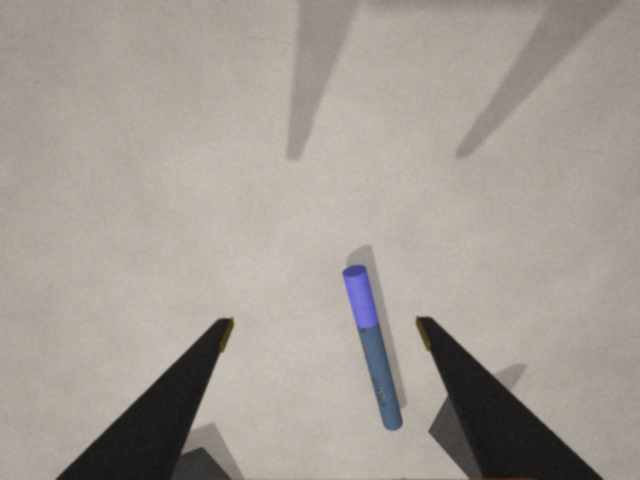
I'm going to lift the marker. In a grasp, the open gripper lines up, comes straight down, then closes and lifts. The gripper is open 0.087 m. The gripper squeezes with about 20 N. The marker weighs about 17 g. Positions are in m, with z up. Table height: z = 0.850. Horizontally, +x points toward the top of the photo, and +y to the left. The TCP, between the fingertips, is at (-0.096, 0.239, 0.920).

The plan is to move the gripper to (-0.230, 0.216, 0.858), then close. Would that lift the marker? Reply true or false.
true

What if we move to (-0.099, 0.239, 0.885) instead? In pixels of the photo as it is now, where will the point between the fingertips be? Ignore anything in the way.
(324, 289)

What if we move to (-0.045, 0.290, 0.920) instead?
(203, 218)
